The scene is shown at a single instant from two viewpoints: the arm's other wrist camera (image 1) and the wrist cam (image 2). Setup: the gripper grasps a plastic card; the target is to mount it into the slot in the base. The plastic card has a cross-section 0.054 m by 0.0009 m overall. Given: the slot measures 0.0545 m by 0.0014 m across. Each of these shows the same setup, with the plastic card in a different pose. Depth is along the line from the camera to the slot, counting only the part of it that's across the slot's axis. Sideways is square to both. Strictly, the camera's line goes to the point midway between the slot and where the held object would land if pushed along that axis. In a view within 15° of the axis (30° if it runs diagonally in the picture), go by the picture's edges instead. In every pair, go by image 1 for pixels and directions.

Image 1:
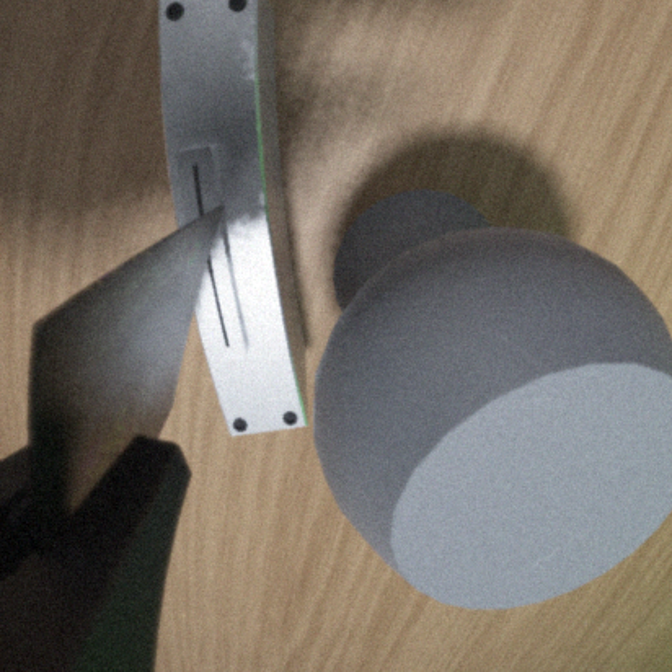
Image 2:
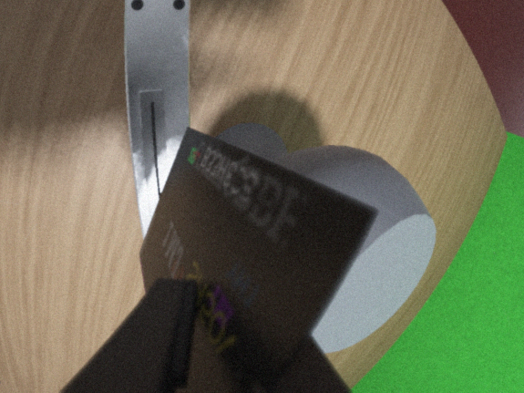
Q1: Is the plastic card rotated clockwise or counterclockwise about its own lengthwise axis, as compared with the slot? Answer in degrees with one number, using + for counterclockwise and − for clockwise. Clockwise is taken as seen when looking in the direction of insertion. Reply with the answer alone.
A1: -27
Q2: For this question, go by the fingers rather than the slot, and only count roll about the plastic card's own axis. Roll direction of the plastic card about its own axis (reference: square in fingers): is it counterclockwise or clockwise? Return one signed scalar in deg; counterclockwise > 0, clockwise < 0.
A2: -24

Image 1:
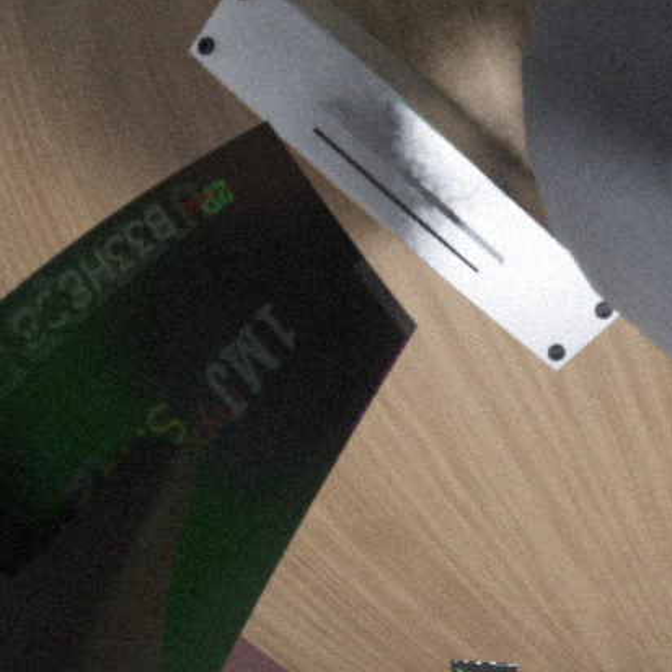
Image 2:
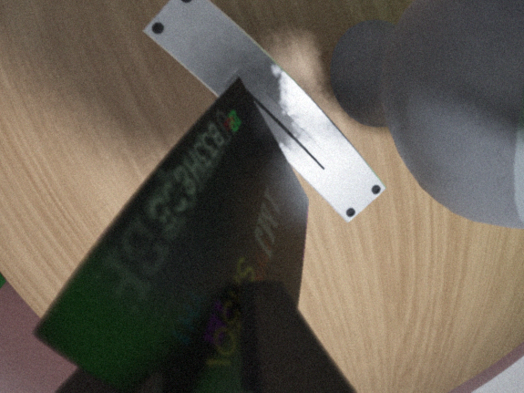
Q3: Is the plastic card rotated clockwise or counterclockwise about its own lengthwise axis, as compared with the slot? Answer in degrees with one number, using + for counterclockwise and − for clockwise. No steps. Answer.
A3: -16
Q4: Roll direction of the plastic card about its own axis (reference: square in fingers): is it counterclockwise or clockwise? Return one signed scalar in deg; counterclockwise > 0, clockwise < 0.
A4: 33

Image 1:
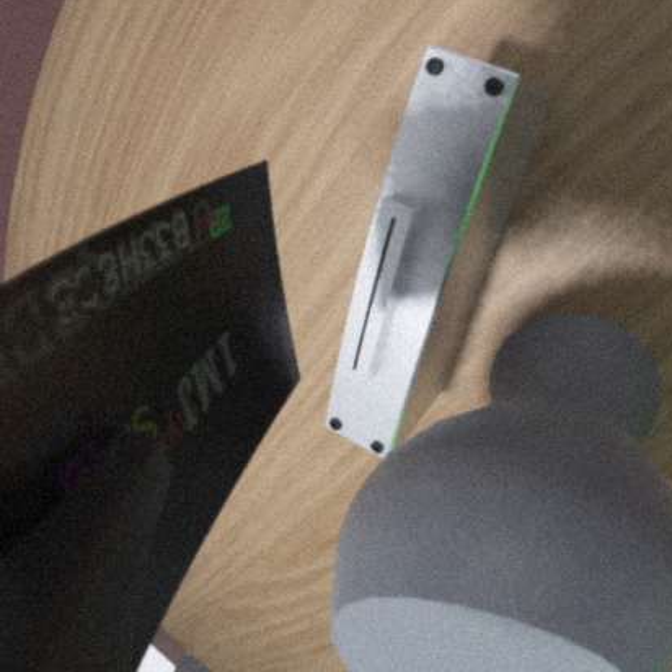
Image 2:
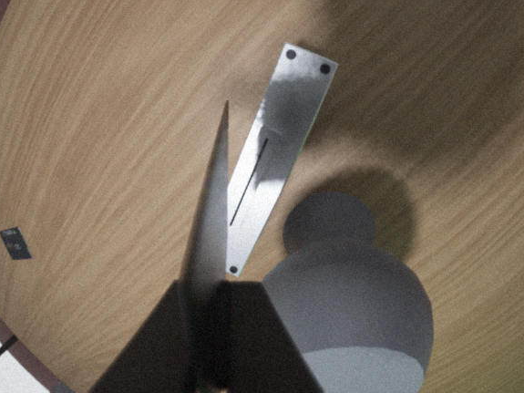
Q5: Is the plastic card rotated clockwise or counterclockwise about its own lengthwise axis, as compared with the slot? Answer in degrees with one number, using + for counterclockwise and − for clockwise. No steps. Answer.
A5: 19
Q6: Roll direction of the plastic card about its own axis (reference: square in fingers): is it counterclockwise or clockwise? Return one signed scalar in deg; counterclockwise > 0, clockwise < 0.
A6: 0

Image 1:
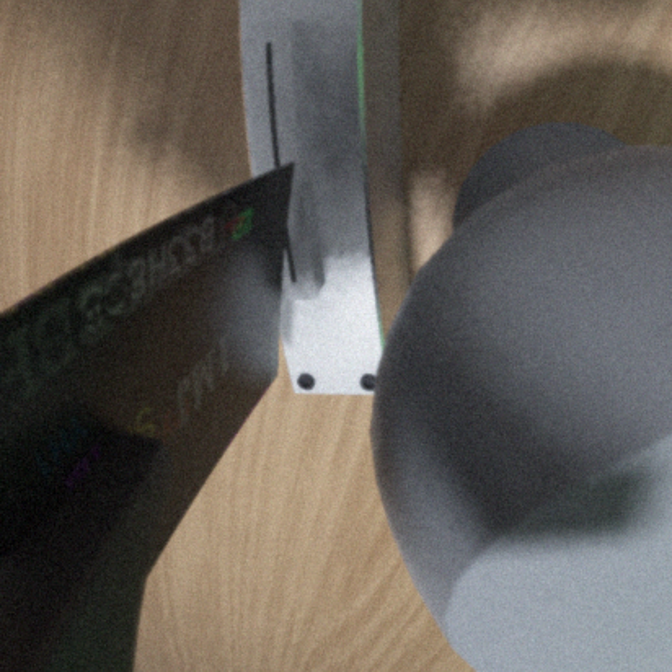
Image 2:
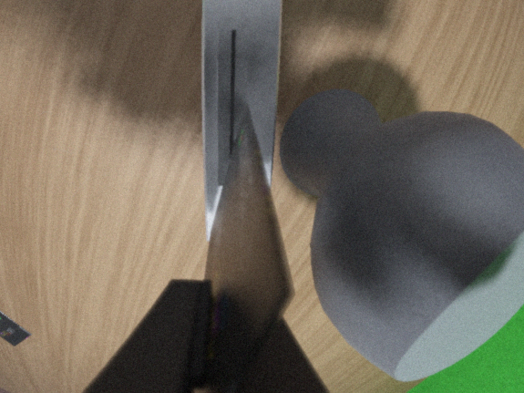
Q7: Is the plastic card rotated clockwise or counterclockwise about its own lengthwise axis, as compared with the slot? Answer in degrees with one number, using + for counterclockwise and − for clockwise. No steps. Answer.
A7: -14
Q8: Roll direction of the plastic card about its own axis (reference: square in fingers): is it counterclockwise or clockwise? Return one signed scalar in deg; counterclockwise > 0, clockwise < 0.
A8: -14

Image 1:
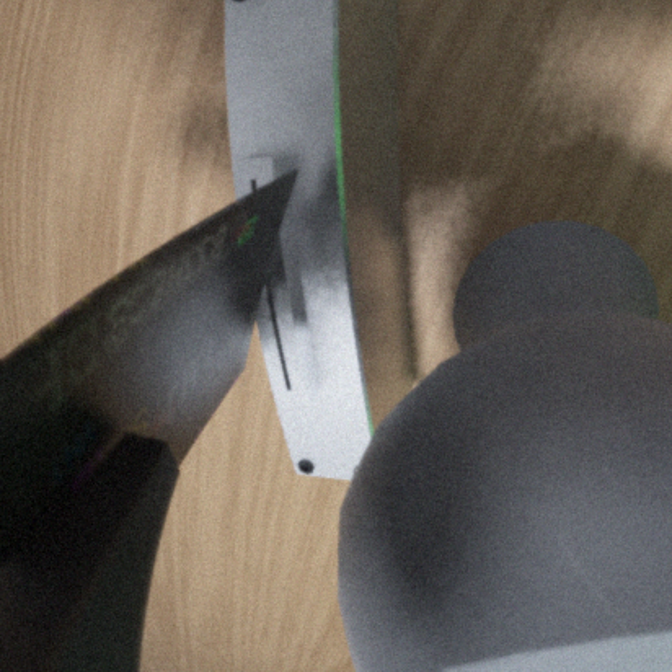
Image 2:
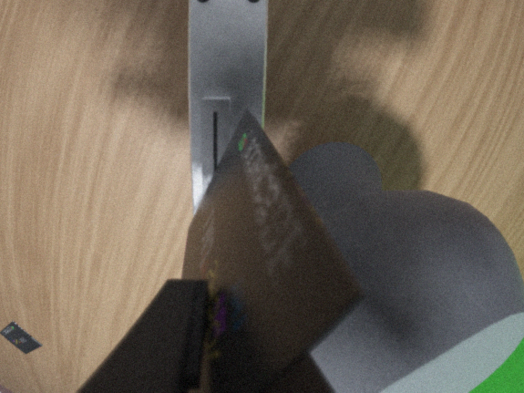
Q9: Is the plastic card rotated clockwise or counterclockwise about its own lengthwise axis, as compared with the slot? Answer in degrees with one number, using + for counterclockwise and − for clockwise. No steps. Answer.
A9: -25
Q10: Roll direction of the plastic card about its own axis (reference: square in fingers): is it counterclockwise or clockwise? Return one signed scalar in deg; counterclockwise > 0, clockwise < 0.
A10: -25
